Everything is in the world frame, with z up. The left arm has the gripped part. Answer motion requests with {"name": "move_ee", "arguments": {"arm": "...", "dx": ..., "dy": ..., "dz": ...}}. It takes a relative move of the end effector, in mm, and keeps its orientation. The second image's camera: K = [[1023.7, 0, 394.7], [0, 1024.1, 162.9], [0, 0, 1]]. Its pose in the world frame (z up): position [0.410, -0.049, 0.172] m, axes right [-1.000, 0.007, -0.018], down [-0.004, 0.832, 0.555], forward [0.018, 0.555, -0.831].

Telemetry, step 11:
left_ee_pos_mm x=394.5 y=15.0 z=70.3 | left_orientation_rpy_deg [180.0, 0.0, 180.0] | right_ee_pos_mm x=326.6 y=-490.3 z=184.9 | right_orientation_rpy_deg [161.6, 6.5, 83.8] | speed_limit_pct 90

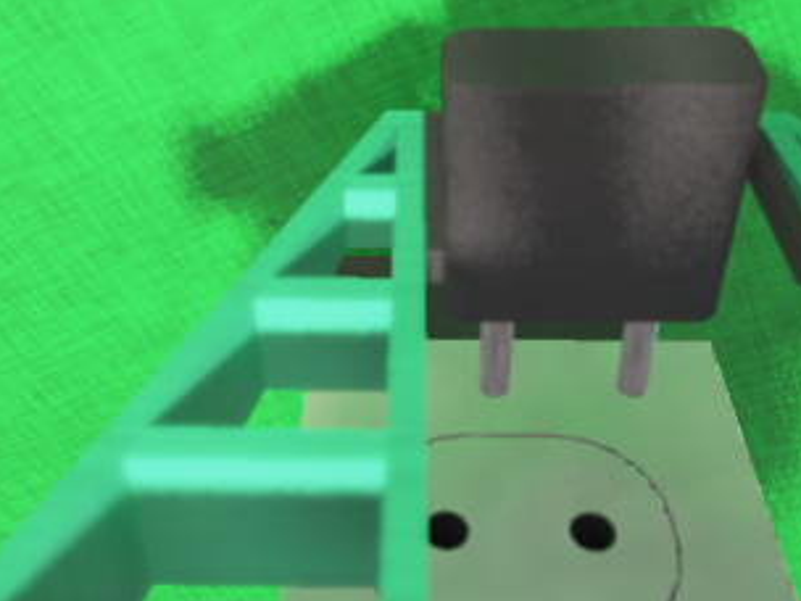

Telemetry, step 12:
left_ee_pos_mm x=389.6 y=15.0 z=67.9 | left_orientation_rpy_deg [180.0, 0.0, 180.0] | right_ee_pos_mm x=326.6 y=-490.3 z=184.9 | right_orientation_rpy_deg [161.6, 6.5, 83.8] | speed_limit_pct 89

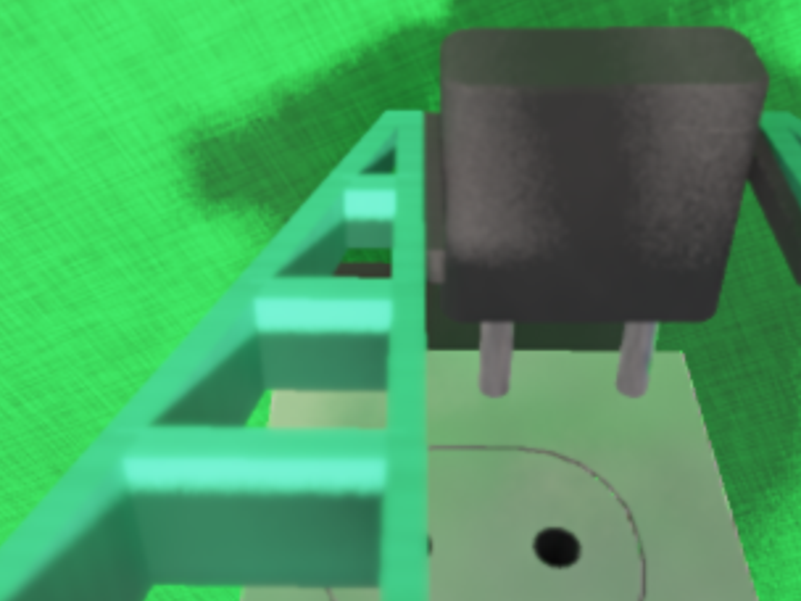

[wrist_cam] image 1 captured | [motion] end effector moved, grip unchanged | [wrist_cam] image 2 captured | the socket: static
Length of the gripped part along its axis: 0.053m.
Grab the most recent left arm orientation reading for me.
[180.0, 0.0, 180.0]
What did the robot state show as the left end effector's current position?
x=389.6 y=15.0 z=67.9
